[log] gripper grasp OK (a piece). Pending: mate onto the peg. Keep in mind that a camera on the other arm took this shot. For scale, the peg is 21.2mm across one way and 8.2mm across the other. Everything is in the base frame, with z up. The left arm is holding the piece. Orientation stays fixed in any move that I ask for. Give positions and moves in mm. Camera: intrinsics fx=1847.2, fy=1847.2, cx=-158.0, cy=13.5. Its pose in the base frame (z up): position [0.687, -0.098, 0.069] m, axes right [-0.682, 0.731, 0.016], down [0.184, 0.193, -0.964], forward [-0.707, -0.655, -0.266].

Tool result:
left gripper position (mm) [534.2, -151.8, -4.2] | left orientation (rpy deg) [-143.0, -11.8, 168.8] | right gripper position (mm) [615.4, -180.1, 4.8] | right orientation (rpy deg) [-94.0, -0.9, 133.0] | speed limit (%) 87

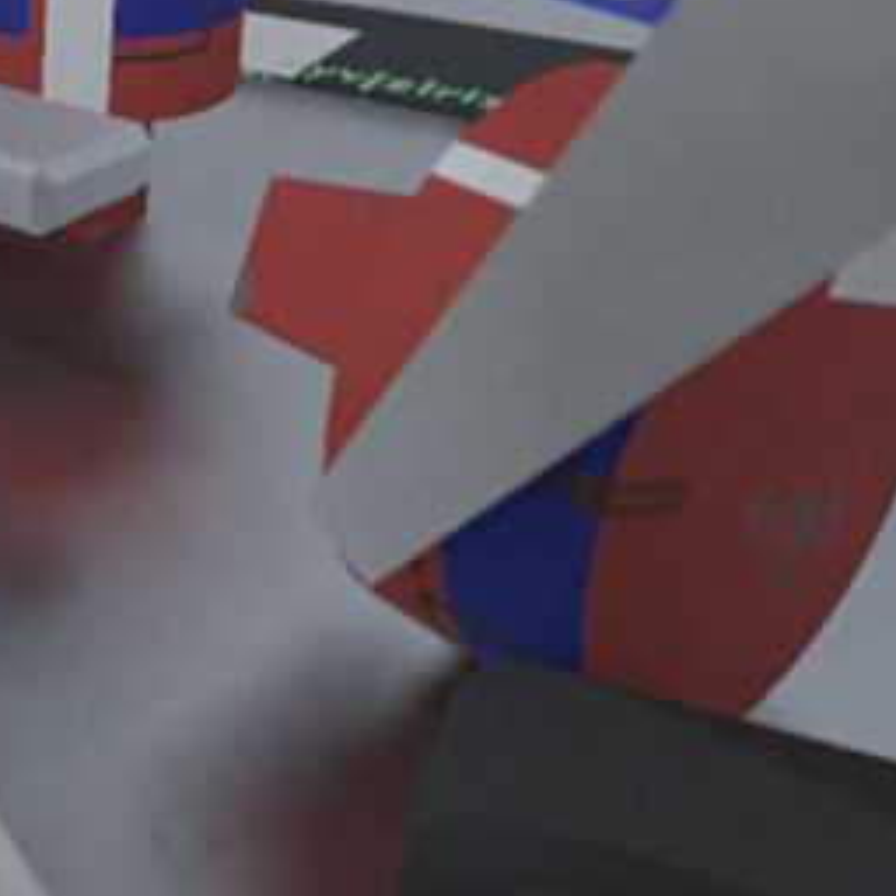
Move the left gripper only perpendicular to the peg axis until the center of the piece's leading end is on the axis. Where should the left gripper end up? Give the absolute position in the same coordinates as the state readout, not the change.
[534.2, -151.8, -4.2]
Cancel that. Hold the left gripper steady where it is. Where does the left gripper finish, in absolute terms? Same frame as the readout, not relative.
[534.2, -151.8, -4.2]
